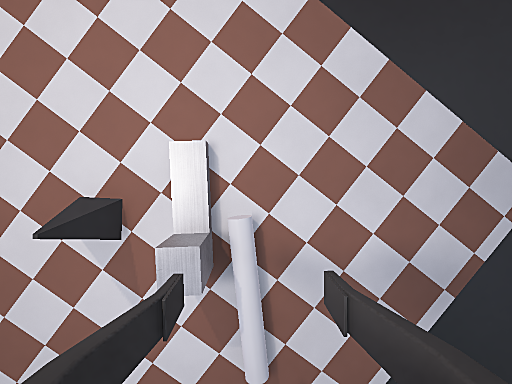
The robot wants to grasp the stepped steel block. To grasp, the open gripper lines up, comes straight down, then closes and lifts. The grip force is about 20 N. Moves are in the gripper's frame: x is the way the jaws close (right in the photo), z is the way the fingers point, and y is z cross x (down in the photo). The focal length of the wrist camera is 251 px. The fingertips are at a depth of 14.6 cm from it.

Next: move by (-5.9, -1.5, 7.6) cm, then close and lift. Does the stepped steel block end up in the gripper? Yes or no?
Yes

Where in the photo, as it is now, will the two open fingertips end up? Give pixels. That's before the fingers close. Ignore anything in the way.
(137, 235) and (231, 234)

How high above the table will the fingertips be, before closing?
4.0 cm

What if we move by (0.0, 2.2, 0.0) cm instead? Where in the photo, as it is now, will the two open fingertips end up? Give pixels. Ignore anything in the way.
(184, 326) and (323, 322)

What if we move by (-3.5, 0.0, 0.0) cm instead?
(122, 291) and (263, 288)

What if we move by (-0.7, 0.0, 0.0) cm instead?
(172, 290) and (312, 287)

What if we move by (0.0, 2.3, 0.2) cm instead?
(185, 327) and (322, 323)
